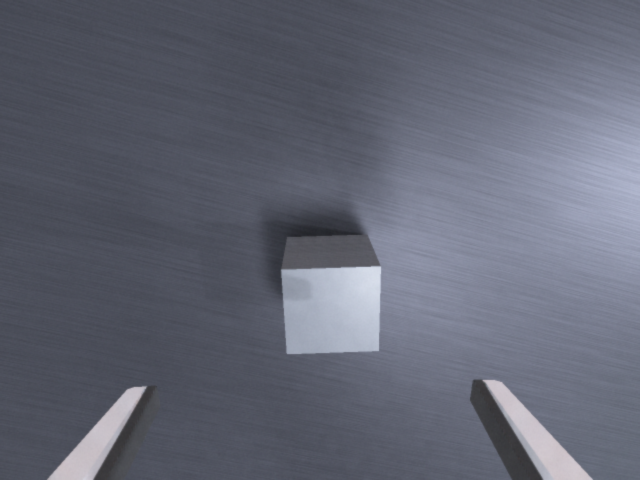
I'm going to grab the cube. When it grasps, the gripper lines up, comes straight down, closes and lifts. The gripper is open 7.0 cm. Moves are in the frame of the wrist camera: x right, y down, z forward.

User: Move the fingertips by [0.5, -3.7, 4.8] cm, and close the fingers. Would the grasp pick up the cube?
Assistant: No

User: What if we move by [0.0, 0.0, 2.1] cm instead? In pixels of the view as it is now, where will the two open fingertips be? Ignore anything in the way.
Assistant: [190, 365] and [441, 360]
